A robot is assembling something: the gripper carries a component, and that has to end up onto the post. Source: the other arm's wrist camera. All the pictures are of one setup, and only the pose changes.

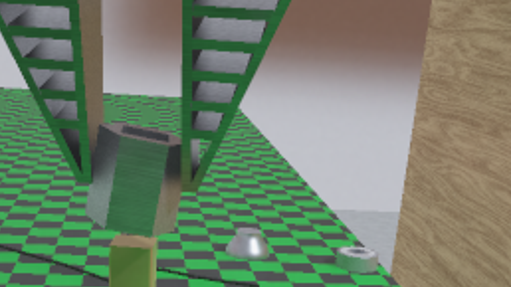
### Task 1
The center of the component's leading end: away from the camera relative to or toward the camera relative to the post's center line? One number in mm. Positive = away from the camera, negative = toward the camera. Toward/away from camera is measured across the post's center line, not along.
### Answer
-7.3
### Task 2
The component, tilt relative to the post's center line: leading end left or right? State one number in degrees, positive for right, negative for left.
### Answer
-8
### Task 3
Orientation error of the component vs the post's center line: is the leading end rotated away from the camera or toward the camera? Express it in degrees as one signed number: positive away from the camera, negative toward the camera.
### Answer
1

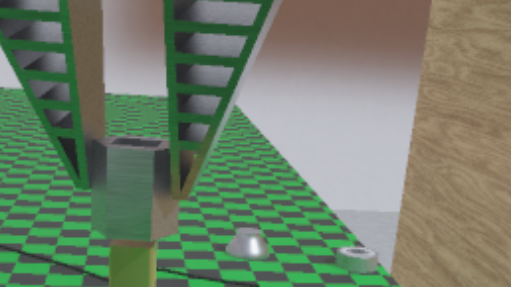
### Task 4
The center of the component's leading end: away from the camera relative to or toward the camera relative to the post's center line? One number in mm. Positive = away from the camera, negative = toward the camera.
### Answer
0.0
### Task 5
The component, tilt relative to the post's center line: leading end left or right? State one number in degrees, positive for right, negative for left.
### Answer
0
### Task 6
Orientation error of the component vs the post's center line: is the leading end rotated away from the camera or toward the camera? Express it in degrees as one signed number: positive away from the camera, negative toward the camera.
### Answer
0

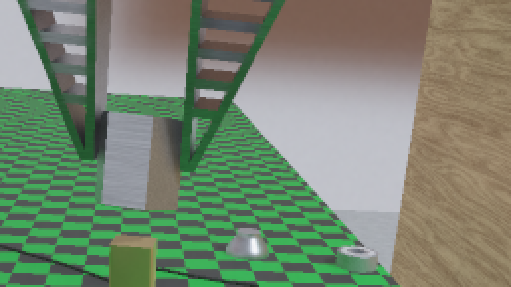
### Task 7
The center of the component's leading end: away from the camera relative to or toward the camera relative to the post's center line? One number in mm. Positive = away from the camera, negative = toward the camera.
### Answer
1.7
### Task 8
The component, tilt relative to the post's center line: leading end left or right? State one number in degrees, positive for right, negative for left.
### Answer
-3
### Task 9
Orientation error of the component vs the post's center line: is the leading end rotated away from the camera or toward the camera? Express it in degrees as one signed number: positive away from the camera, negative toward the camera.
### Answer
-8

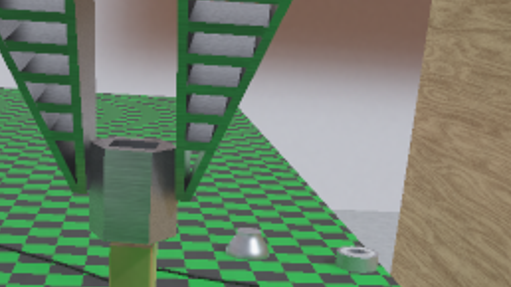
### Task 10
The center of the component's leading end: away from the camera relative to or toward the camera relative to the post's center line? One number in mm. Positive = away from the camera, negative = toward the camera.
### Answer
-3.3
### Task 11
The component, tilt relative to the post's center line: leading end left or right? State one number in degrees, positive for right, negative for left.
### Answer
0
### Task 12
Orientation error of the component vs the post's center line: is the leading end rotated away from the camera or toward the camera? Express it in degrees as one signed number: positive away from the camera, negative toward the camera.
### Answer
0

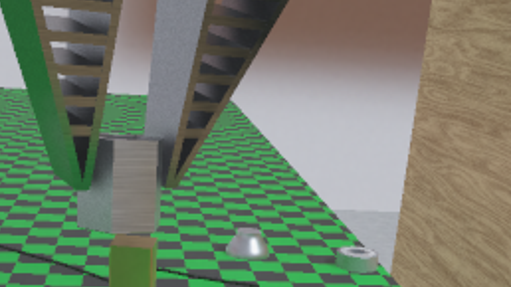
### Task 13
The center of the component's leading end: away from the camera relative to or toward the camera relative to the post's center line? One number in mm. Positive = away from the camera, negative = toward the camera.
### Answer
-0.9
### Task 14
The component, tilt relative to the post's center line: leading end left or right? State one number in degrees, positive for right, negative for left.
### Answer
0
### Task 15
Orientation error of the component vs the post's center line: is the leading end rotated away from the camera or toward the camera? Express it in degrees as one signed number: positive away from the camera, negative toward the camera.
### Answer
-5

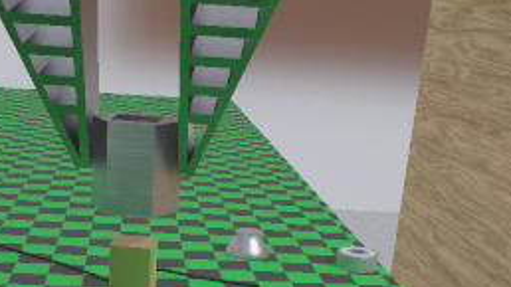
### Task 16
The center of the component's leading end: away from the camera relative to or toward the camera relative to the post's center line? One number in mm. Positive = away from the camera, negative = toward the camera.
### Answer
0.0
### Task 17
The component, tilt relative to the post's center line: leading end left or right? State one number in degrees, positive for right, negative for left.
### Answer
0
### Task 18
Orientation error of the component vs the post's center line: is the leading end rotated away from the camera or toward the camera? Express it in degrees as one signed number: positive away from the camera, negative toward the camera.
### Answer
0

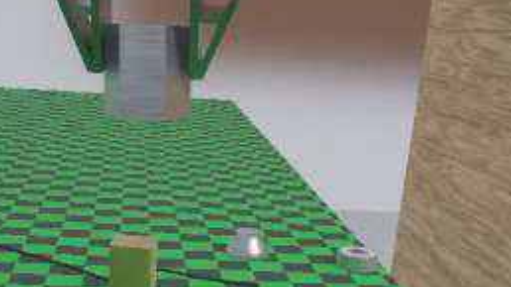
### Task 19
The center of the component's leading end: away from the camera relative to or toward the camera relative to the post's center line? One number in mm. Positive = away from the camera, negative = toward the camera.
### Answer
15.3
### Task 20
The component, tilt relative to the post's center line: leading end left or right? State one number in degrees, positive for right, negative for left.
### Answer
1
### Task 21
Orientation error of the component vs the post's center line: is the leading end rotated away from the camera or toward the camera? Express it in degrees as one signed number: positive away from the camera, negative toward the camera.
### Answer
-3

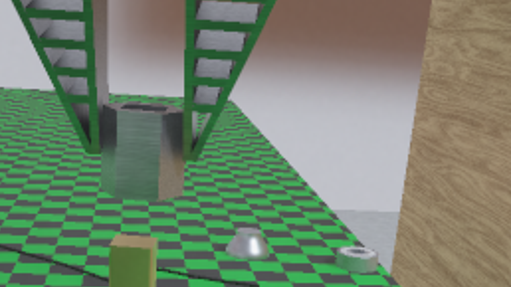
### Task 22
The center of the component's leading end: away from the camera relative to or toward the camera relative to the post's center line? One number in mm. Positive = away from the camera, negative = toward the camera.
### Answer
17.2
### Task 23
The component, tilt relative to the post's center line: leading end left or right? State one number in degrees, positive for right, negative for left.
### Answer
0
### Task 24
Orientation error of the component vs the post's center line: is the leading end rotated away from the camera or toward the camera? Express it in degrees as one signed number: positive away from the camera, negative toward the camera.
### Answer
0
